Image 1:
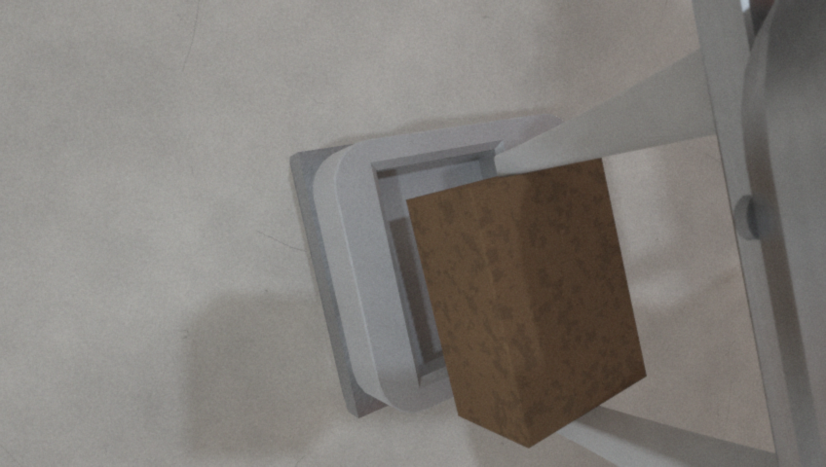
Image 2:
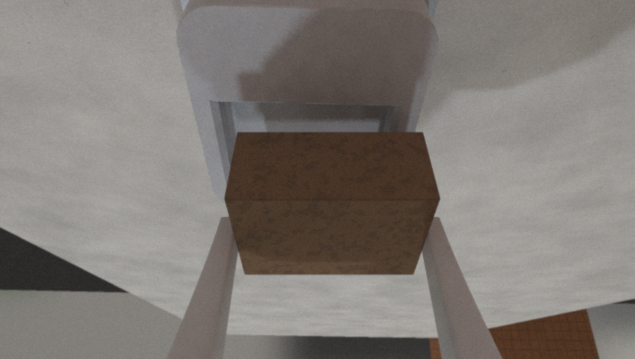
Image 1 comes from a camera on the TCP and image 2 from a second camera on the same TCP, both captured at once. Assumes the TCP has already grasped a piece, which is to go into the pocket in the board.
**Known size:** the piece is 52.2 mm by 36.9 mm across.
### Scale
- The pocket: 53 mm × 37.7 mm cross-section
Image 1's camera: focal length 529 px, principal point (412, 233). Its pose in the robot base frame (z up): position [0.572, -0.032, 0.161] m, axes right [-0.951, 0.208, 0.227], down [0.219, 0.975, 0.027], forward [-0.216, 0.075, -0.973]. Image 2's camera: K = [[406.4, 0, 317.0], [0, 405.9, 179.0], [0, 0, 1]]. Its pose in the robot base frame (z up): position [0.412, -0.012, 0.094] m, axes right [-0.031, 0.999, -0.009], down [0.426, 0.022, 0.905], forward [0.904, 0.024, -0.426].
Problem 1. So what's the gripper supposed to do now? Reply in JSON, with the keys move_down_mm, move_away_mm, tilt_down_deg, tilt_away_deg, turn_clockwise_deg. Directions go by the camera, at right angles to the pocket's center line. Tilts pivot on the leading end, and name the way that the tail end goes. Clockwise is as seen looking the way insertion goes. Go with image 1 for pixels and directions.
{"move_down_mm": -7.1, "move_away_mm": -2.2, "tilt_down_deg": 0, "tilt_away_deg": 0, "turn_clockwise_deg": 2}
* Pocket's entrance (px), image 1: (463, 257)
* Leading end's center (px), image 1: (492, 286)
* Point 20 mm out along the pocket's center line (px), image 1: (514, 257)
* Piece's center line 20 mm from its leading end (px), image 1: (550, 290)
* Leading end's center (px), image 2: (328, 175)
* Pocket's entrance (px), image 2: (306, 153)
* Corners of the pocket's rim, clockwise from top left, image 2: (217, 105), (395, 110), (377, 191), (232, 188)
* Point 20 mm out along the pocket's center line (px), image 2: (304, 200)
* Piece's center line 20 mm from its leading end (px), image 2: (330, 227)
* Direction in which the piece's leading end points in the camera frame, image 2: [0.00, -0.74, 0.67]
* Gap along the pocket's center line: 9.7 mm
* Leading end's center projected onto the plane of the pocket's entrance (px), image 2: (328, 153)
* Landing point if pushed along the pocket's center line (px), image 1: (469, 284)
